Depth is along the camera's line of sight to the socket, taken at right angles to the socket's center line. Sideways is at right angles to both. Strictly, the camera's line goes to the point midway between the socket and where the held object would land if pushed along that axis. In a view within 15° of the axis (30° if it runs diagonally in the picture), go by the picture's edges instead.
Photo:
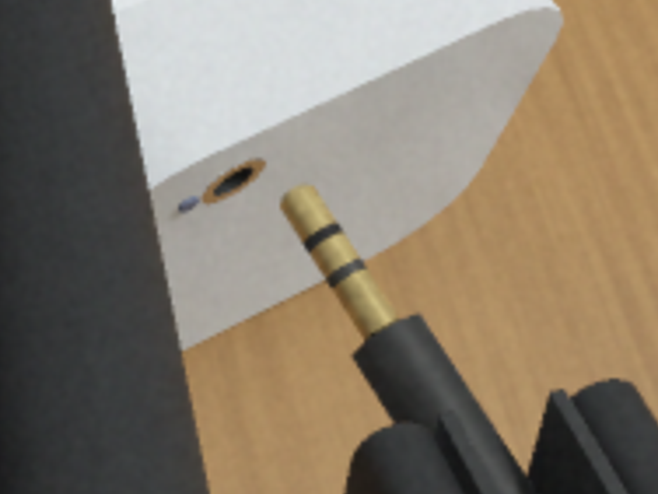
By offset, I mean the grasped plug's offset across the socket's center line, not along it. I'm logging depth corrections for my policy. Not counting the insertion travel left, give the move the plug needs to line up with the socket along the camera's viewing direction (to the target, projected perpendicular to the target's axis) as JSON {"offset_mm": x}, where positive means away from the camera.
{"offset_mm": 8}
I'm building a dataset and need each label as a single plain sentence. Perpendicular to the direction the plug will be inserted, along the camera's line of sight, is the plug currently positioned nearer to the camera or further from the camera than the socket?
It is positioned nearer to the camera.
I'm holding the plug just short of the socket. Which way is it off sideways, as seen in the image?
Right.
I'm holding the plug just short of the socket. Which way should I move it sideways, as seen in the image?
Left.
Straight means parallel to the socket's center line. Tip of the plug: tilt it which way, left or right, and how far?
1.5° to the left
